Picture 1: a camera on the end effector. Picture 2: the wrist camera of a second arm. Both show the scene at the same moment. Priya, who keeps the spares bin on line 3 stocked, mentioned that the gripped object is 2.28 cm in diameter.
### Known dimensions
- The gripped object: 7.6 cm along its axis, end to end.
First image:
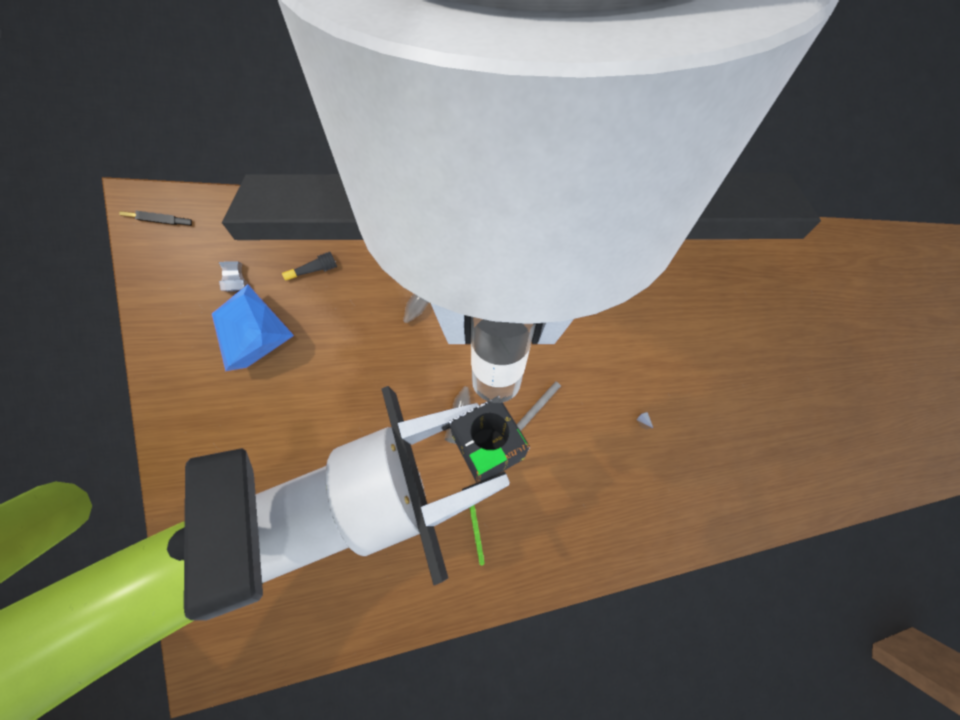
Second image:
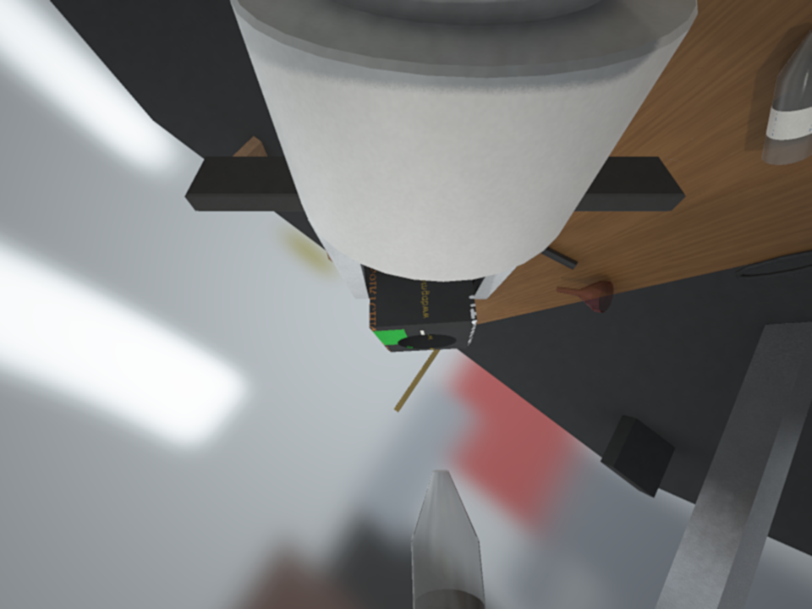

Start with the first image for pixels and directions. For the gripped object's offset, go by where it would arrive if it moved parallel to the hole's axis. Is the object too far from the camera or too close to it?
Too far from the camera, by 3.1 mm.
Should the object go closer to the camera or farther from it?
Closer
